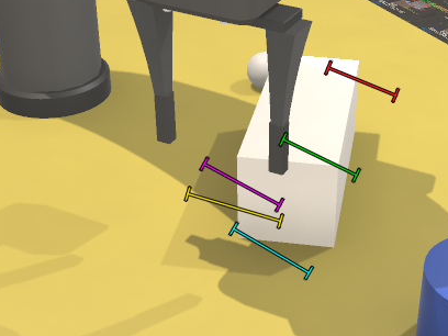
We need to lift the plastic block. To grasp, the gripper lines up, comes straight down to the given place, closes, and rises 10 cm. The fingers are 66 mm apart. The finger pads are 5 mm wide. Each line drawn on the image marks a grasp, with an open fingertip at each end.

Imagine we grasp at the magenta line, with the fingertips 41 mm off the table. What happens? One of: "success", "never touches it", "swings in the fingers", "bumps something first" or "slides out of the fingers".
slides out of the fingers
